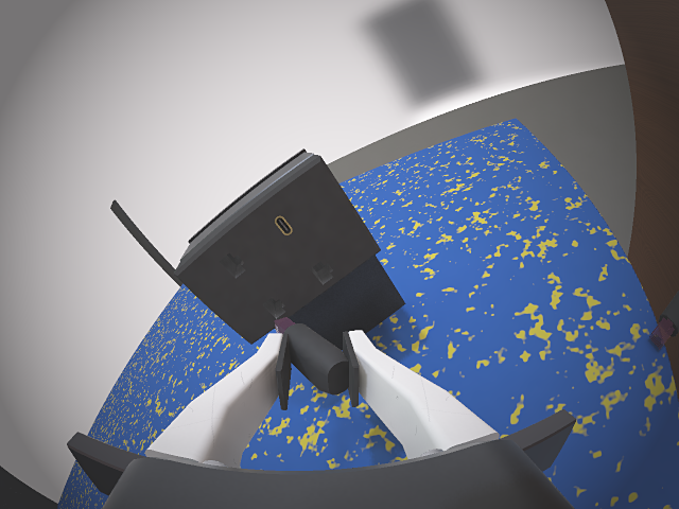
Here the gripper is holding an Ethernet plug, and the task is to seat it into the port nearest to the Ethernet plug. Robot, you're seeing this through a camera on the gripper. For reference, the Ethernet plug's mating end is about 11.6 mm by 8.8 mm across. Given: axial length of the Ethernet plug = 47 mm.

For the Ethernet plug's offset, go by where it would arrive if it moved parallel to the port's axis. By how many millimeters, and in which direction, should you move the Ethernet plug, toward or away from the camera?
1 mm toward the camera
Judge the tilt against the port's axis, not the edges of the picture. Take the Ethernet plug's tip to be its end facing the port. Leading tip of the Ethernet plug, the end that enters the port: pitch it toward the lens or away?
Toward the lens
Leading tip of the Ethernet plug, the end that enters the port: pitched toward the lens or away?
Away
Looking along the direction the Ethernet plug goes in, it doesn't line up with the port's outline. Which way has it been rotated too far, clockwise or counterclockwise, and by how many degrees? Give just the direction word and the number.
clockwise 35.0
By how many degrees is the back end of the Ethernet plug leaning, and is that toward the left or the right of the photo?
19.6°, toward the right.
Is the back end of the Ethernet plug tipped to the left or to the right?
right
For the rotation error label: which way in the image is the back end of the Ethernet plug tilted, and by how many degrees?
Right, 19.6°
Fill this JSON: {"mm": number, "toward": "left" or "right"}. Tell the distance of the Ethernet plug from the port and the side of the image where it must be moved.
{"mm": 2, "toward": "left"}
